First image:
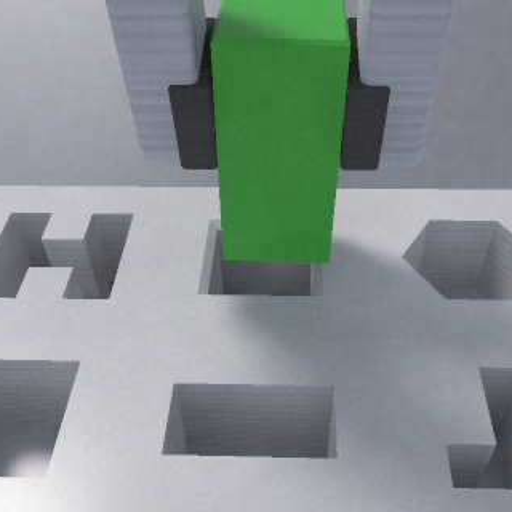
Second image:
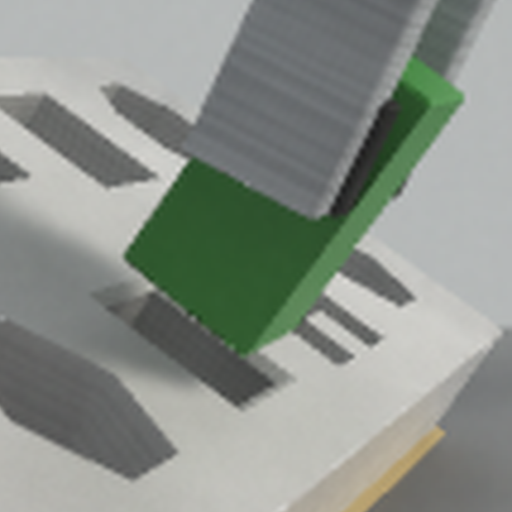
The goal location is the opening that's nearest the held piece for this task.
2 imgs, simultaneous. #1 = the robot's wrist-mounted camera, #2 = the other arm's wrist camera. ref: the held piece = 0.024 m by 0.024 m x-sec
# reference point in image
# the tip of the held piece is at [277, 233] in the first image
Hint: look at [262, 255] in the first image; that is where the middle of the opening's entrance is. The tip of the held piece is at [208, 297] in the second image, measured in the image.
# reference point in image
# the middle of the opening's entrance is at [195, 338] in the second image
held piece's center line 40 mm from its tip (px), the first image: [281, 56]
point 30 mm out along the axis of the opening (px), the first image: [259, 143]
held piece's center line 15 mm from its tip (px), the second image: [262, 221]
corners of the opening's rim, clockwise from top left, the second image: [102, 300], [160, 280], [283, 373], [235, 401]
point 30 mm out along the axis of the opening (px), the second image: [299, 181]
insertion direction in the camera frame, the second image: [-0.53, 0.81, 0.25]
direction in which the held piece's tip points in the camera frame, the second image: [-0.55, 0.79, 0.28]
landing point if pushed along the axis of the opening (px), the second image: [181, 337]
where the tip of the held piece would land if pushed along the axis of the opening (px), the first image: [277, 258]

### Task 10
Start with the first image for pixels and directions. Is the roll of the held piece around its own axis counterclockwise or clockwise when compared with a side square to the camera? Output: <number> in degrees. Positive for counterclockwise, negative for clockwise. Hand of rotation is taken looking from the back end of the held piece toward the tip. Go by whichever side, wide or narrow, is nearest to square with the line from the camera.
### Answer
-1

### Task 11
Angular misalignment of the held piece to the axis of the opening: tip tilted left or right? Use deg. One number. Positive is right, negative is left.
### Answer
-1

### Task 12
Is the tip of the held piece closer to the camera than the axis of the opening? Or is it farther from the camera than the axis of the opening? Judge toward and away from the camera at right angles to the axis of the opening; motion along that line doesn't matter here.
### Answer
closer

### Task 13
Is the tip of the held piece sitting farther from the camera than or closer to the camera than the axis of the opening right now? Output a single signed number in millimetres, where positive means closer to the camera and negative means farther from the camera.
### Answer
1

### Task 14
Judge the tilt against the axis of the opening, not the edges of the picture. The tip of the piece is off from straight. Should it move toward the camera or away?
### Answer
away

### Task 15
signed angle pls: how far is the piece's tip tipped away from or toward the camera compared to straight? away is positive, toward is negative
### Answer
-2°

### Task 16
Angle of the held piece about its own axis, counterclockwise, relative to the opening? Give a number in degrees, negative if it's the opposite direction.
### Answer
0

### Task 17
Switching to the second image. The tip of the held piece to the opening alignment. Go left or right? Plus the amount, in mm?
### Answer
right, 2 mm

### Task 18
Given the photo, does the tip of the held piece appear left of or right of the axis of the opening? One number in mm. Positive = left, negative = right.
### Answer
2

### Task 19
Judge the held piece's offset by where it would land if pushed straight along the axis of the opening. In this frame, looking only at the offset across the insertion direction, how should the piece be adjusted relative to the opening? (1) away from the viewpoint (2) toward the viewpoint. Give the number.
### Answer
1

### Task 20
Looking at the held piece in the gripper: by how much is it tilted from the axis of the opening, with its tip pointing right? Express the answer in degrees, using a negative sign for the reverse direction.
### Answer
-2

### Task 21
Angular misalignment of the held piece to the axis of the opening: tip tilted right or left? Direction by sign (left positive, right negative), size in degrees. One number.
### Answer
2
